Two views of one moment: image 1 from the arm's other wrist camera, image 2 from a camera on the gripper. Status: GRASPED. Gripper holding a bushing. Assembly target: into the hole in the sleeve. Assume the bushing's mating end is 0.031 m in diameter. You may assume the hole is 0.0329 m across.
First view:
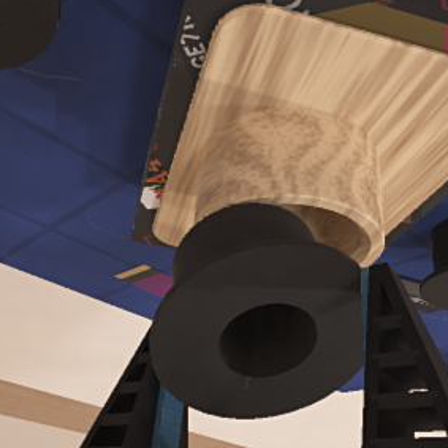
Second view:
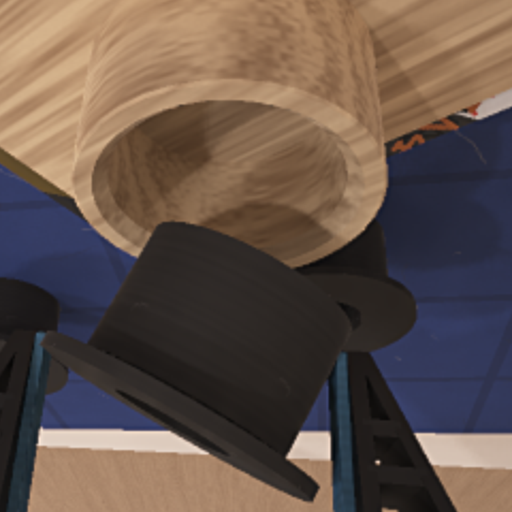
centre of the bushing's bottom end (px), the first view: (245,266)
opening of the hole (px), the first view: (286,247)
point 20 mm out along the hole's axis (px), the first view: (284,332)
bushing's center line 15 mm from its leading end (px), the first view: (259,313)
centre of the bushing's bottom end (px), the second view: (249,282)
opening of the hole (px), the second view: (224,196)
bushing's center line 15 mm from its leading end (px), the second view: (198,374)
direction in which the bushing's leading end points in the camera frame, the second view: [0.50, -0.84, 0.20]
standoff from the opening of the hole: 8 mm
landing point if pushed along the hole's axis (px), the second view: (249,236)
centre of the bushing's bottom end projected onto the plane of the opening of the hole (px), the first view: (247,233)
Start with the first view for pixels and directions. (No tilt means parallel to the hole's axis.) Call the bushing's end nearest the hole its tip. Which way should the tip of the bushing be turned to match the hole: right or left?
Right
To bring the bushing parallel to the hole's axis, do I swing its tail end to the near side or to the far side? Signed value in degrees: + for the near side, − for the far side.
-27
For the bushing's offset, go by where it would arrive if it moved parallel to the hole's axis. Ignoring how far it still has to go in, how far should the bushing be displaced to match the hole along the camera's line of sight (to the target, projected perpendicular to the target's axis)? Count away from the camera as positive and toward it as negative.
+6 mm
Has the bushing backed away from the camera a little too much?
No
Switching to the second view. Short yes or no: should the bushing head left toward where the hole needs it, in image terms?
Yes
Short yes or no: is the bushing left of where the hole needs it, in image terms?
No
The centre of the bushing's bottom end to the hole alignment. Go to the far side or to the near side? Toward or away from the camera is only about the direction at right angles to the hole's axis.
near side
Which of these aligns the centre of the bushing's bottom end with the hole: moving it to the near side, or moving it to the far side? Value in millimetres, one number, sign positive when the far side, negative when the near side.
-10
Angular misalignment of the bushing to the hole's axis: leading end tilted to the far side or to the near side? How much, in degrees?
14° to the near side
